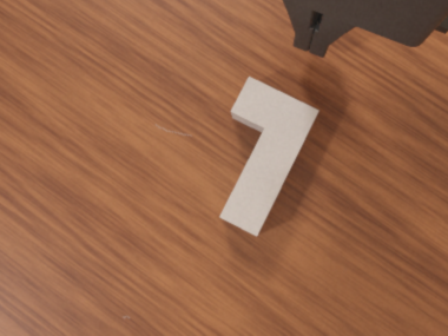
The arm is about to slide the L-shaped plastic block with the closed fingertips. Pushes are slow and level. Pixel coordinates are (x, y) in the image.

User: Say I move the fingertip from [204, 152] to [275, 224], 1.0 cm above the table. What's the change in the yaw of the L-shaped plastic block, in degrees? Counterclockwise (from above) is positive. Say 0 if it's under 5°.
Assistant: 42
